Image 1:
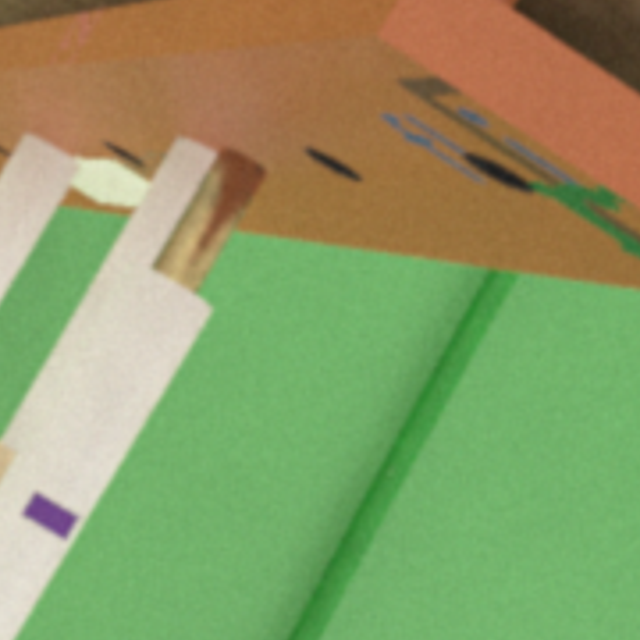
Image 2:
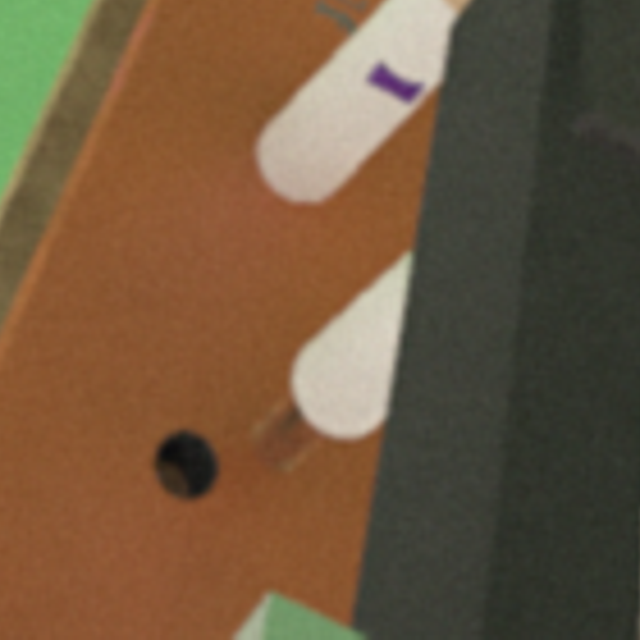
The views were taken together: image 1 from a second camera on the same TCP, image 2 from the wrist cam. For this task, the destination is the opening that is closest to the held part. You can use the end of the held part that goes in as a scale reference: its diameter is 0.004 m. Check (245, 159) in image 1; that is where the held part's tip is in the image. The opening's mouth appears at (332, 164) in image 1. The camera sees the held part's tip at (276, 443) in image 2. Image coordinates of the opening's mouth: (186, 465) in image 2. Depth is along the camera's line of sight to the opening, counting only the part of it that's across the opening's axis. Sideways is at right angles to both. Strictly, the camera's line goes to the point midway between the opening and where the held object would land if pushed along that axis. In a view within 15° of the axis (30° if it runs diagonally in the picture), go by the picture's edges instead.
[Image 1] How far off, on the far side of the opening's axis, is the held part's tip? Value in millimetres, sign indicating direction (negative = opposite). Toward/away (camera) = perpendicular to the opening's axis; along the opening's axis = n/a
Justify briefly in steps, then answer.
Image 1: tip at (245, 159), opening at (332, 164)
Image 2: tip at (276, 443), opening at (186, 465)
Let g be the gap along the axis, d the offset away from image 1's camera, and s the offset to the right in image 1
s ≈ -5.7 mm
In image 1 it looks 2.8 mm out along the axis: 0.98 g + 0.18 d = 2.8
In image 2 it looks 3.3 mm across the axis (down is positive): -0.7 d - 0.72 s = 3.3
Solving: g = 2.6 mm, d = 1.1 mm
So: 1.1
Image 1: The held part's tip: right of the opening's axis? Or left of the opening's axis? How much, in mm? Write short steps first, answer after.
Tip at (245, 159), opening at (332, 164)
Gap along the axis ≈ 2.7 mm
Pushed straight in, it lands at (263, 129)
Its miss has a component of 77.7 px left
Scale that way ≈ 13.52 px/mm
Offset = 77.7 / 13.52 = 5.7 mm
So: 5.7 mm left
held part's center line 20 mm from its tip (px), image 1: (109, 388)
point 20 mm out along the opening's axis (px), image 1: (195, 395)
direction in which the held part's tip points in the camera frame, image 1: [0.51, -0.86, 0.00]
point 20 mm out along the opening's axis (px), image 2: (301, 357)
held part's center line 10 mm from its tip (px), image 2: (334, 391)
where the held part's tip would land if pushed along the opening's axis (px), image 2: (261, 457)
